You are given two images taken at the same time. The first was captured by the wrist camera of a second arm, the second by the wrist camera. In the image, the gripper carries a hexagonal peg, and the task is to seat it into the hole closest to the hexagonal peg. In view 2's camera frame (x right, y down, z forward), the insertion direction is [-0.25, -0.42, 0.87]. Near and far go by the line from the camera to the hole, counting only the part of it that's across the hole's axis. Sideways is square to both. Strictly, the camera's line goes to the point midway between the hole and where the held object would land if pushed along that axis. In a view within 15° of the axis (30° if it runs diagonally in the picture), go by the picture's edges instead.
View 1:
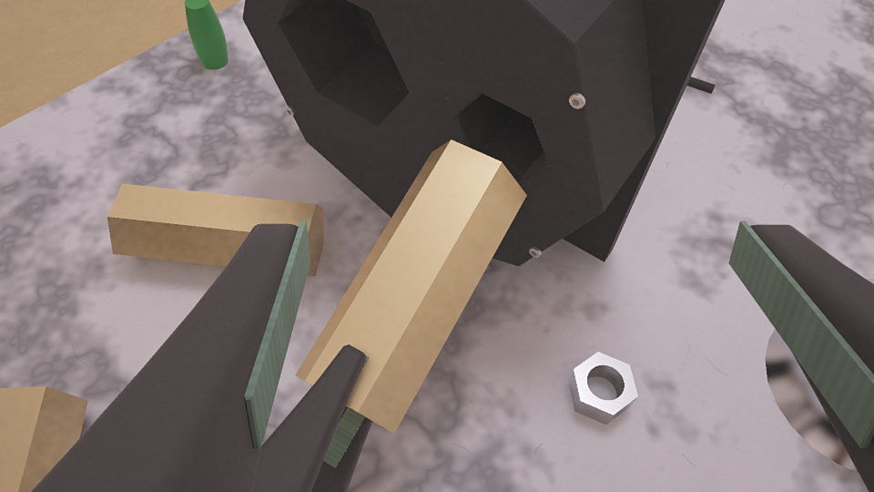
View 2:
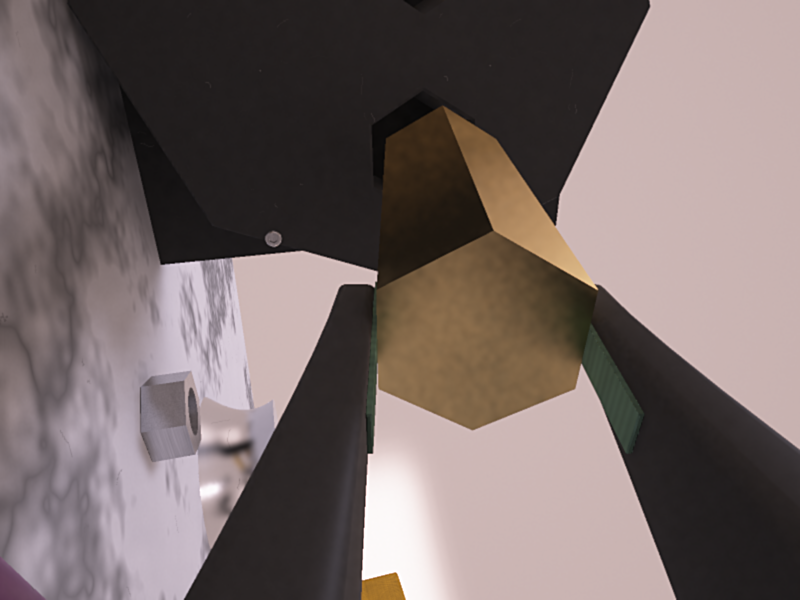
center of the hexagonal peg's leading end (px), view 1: [478, 173]
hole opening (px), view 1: [500, 140]
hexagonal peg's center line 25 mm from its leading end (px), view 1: [445, 229]
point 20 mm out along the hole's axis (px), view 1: [471, 173]
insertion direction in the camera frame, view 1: [0.58, -0.68, 0.46]
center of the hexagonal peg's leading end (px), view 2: [439, 170]
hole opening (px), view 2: [423, 154]
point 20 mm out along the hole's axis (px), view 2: [441, 164]
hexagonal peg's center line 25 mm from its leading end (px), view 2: [446, 196]
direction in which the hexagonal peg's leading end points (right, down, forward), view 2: [-0.01, -0.51, 0.86]
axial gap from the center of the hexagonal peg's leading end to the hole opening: 18 mm
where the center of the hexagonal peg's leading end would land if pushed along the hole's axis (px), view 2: [423, 160]
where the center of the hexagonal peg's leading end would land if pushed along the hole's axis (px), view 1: [504, 143]
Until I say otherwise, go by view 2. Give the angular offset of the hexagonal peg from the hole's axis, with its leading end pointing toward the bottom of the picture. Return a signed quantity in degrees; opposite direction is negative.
-12
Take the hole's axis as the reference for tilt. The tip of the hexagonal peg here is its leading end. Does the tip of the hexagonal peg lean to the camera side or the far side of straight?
It leans to the far side, by 10°.
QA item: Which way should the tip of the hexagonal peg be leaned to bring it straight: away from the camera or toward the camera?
The tip should be leaned 10° toward the camera.
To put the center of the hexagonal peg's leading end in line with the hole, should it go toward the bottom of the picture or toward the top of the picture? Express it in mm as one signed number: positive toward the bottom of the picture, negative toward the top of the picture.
-2
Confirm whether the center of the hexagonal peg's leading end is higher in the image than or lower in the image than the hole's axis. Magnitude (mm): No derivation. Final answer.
2 mm lower
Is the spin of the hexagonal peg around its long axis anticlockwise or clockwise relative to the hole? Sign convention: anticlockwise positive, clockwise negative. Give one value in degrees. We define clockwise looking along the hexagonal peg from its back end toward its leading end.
0
